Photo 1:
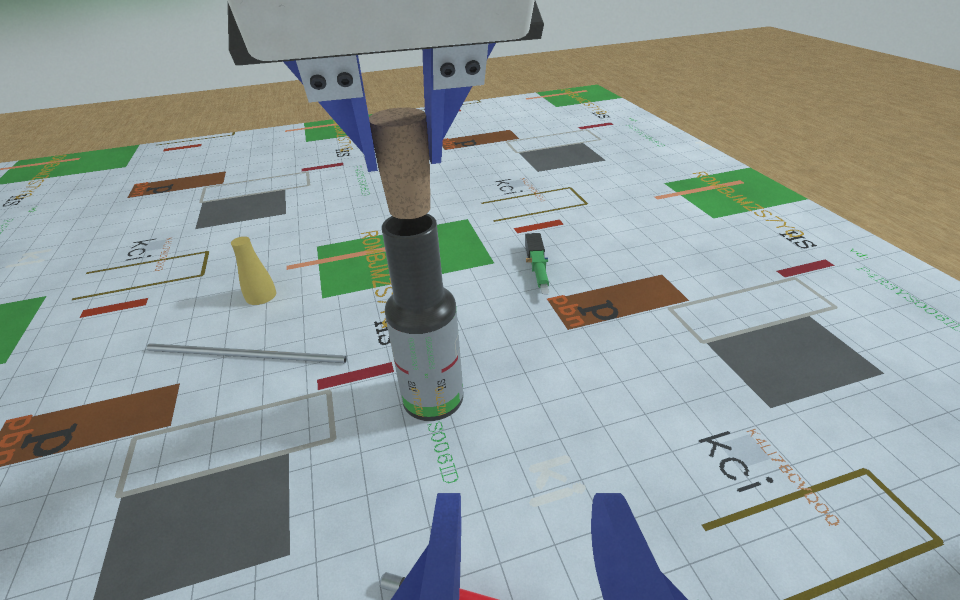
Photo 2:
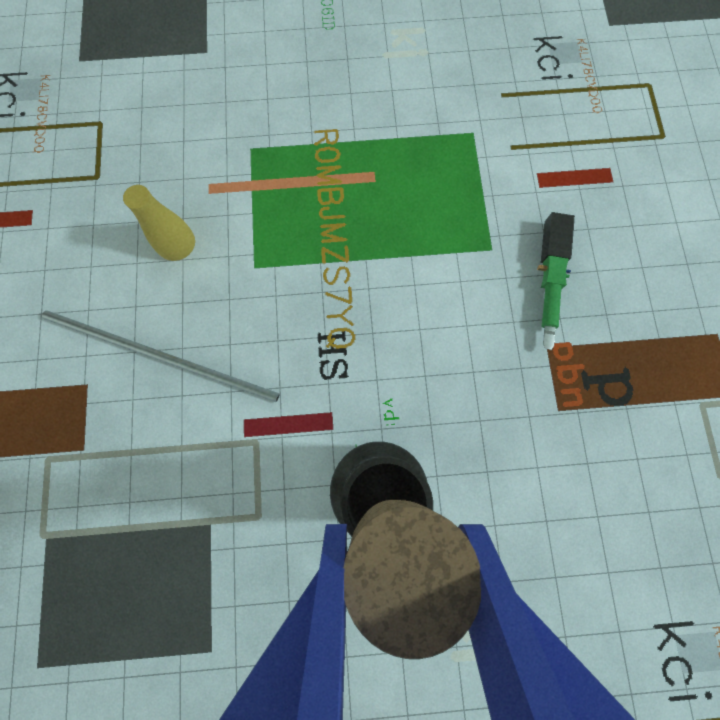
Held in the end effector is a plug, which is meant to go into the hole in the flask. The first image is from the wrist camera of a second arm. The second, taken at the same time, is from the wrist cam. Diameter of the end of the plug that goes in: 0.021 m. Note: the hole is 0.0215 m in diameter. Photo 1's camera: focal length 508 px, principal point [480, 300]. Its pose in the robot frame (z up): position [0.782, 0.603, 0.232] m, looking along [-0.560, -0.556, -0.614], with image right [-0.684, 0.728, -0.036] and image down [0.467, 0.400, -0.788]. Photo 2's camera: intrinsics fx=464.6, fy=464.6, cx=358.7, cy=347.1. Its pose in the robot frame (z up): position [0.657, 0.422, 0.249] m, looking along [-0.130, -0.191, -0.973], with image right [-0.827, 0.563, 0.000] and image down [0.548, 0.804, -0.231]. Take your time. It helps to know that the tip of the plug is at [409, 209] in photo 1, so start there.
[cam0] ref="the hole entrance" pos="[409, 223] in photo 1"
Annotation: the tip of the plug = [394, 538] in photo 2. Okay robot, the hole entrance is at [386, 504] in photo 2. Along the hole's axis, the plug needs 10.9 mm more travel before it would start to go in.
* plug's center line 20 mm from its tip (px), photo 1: [404, 165]
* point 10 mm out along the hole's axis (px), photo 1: [406, 204]
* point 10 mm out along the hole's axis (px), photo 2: [389, 508]
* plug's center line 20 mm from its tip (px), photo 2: [401, 555]
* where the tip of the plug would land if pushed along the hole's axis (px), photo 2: [391, 531]
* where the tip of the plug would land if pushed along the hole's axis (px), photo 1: [412, 230]
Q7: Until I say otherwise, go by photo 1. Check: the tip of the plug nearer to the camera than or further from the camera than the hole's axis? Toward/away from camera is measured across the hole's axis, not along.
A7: nearer
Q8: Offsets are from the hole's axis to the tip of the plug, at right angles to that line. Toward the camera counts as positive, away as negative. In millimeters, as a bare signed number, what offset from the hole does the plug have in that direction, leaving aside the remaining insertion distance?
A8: 6.8
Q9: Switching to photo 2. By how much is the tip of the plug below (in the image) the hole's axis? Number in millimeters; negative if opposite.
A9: 6.8
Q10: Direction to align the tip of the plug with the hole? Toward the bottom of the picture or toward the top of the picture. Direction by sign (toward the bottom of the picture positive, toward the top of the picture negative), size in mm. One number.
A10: -6.8
